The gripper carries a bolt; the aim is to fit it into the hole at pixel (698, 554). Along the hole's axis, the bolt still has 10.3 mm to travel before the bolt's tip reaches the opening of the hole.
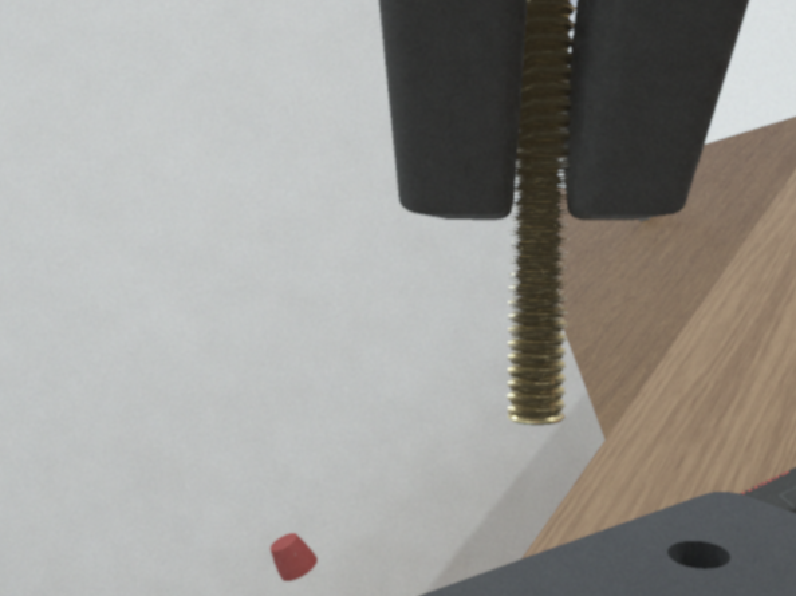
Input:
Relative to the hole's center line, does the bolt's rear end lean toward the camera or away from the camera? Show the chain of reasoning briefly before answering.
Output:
If it were straight, the bolt would be seen about 73° from end-on
It's seen about 77° from end-on
Its rear end leans 77 - 73 = 4° away from the camera, so its tip points toward the camera
Final answer: Away
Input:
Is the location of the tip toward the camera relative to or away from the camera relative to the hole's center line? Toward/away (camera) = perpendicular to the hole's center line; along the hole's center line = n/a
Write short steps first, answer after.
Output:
Tip at (535, 418), hole at (698, 554)
Gap along the axis ≈ 10.3 mm
Pushed straight in, it lands at (536, 558)
Its miss has a component of 12.7 px toward the camera
Scale that way ≈ 6.43 px/mm
Offset = 12.7 / 6.43 = 2.0 mm
Final answer: Toward
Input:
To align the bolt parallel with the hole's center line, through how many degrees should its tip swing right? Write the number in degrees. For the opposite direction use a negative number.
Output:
1
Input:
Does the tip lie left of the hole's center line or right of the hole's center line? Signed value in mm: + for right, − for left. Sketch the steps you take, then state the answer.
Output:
Tip at (535, 418), hole at (698, 554)
Gap along the axis ≈ 10.3 mm
Pushed straight in, it lands at (536, 558)
Its miss has a component of 162.0 px left
Scale that way ≈ 14.28 px/mm
Offset = 162.0 / 14.28 = 11.3 mm
Final answer: -11.3
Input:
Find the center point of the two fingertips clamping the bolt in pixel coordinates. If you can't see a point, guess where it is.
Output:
(537, 178)
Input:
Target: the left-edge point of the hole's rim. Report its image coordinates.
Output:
(667, 552)
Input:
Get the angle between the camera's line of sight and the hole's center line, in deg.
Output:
64°
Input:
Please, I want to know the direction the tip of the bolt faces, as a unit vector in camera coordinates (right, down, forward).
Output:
[0.00, 0.97, 0.24]
